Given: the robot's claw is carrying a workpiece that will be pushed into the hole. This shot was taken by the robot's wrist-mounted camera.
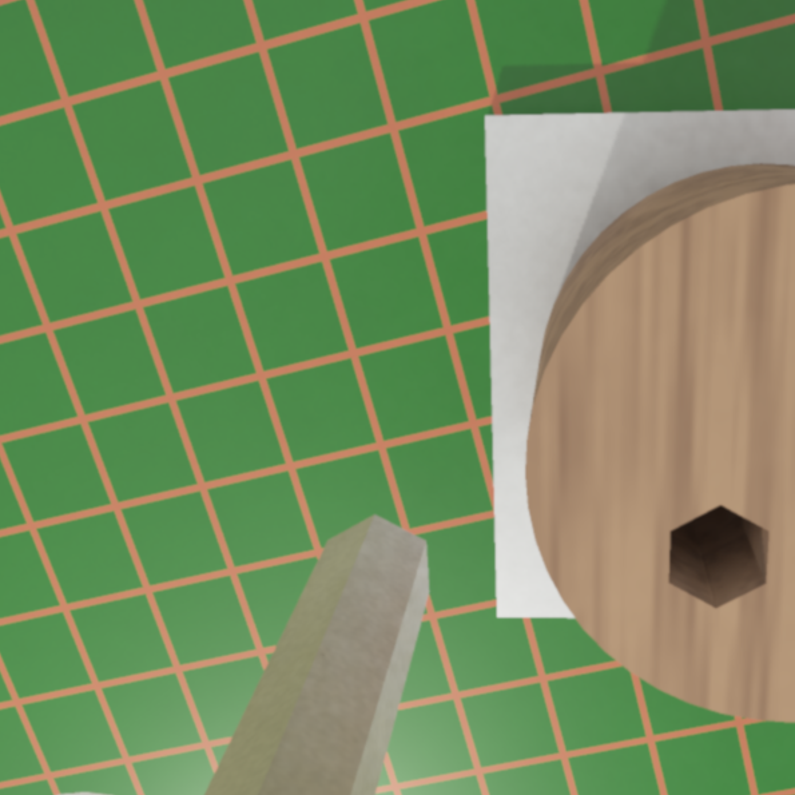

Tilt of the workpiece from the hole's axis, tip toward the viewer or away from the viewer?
Toward

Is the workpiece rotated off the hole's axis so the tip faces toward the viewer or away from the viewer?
Toward

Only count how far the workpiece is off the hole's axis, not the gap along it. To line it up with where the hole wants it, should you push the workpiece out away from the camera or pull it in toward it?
Push out

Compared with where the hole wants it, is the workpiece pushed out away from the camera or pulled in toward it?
Pulled in

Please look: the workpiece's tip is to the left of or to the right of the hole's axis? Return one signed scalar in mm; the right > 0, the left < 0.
-41

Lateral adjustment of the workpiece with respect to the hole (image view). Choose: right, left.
Right

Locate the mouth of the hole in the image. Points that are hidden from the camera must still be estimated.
(718, 557)

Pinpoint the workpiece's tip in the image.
(380, 562)

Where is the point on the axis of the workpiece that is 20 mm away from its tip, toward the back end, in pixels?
(347, 652)

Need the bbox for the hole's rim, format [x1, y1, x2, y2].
[668, 507, 768, 605]

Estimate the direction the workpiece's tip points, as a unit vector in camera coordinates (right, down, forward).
[0.06, -0.39, 0.92]

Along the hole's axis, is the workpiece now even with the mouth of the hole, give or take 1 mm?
No

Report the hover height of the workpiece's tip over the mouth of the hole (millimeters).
10

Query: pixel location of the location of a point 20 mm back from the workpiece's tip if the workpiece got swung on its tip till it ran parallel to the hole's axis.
(346, 638)

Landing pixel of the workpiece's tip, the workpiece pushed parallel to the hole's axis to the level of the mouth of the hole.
(393, 531)
